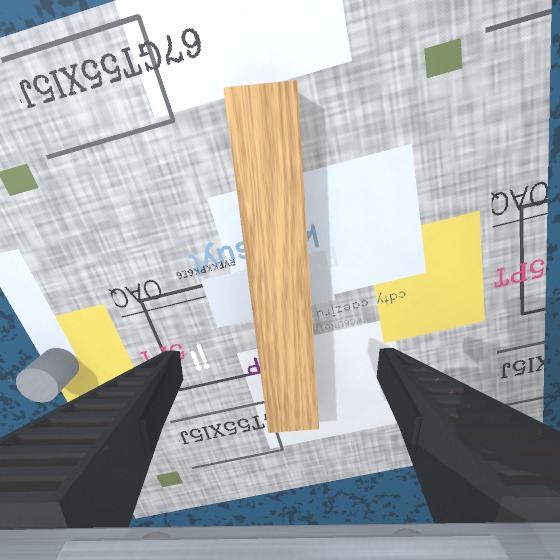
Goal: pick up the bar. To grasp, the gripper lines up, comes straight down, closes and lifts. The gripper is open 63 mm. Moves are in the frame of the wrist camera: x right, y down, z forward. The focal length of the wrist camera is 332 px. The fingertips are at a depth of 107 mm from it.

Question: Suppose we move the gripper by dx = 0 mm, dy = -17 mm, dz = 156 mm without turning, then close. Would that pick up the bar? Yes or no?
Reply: Yes

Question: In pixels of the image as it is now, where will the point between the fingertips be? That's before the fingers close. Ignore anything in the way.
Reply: [279, 293]

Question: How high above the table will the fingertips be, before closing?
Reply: 7 mm
